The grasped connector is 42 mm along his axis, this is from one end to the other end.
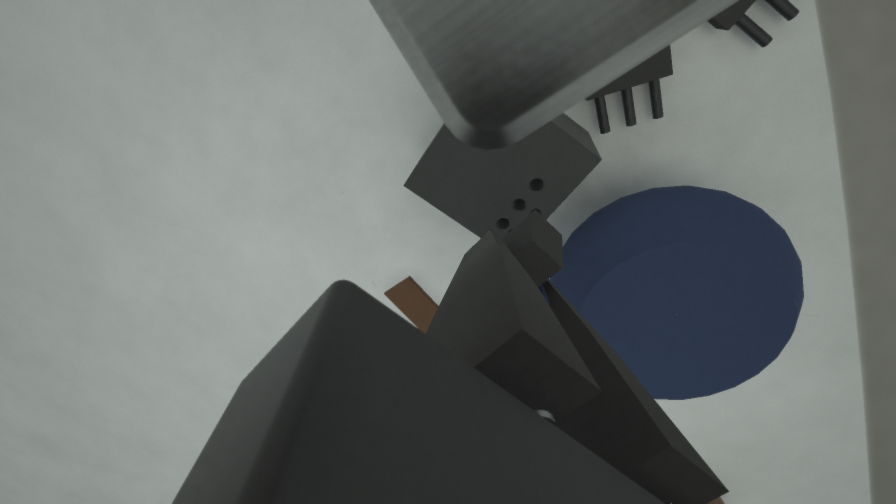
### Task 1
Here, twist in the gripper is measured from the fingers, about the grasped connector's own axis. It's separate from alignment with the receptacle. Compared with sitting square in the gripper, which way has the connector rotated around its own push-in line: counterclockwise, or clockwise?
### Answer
It has rotated counterclockwise, by 2 degrees.

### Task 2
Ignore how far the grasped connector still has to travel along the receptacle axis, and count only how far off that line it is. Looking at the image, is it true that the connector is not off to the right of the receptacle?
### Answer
Yes

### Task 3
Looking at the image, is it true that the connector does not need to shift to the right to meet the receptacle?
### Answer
No

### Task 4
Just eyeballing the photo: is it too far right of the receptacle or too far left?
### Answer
It's too far left.

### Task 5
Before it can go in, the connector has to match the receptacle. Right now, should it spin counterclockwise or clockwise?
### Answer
counterclockwise

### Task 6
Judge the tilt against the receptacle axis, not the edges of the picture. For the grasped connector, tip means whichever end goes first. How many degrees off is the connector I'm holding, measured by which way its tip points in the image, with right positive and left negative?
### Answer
4°

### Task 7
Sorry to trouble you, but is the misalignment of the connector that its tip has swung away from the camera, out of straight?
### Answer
Yes

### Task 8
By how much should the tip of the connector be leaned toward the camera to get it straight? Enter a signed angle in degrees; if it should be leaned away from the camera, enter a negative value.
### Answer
3°
